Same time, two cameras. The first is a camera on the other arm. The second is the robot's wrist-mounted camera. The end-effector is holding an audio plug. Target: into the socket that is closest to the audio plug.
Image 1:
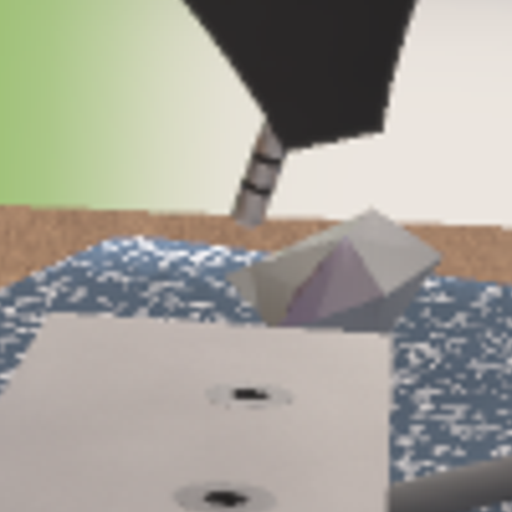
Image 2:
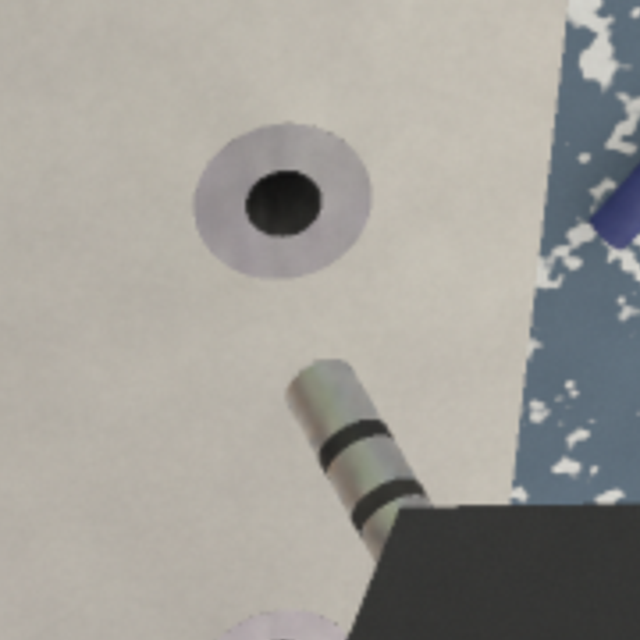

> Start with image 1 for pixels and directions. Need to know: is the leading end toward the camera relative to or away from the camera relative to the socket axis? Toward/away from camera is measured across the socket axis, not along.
Away
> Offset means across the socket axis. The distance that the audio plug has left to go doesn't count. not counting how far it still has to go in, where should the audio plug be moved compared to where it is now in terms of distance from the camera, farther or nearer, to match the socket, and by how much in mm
nearer, 1.8 mm
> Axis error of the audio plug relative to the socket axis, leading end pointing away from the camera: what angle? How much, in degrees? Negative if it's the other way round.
16
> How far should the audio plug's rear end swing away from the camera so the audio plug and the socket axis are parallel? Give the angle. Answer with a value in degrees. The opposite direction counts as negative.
16
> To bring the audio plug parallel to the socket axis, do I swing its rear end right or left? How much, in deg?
15° left
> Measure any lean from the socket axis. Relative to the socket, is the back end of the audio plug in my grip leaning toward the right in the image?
Yes
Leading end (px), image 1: (245, 221)
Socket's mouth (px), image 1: (249, 395)
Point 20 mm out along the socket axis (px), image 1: (260, 210)
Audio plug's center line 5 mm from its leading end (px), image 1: (259, 180)
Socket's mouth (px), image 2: (283, 203)
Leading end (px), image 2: (314, 377)
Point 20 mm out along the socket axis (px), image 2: (353, 424)
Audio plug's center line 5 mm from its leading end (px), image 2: (360, 457)
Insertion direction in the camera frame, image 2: [-0.26, -0.63, 0.73]
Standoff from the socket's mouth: 18.4 mm
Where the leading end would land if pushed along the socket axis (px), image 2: (254, 177)
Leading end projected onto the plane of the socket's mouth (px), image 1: (235, 390)
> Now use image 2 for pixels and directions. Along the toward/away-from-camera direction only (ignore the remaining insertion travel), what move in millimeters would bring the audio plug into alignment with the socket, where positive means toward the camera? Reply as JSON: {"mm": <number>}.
{"mm": -2.1}
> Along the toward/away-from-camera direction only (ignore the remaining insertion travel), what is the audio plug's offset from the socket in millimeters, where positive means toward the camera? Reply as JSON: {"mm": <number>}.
{"mm": 2.1}
